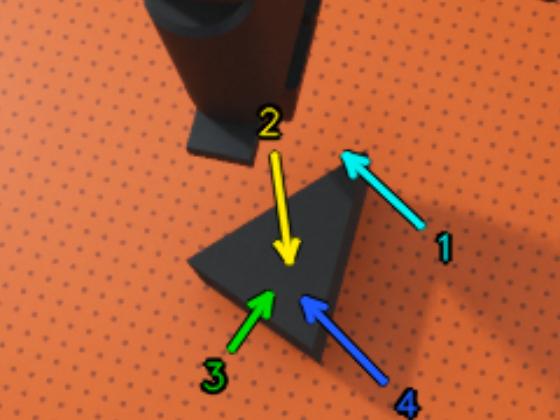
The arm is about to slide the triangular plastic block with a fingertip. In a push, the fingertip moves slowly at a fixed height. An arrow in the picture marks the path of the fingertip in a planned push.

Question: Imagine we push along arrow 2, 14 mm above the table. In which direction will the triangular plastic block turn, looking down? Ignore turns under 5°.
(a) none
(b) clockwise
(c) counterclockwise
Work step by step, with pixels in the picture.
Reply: The push goes from (274, 154) to (289, 260).
In the picture, it goes mostly down.
The center of mass is at (293, 263).
The push's line passes through the center of mass.
Pushing down, through the center of mass, slides it with almost no turn.
Answer: a
